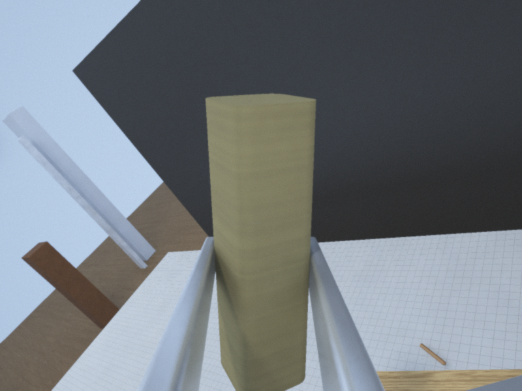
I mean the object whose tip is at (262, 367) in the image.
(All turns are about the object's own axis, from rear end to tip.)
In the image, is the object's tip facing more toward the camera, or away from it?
away
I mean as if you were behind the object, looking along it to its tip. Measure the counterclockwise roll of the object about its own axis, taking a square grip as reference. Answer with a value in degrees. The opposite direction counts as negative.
27
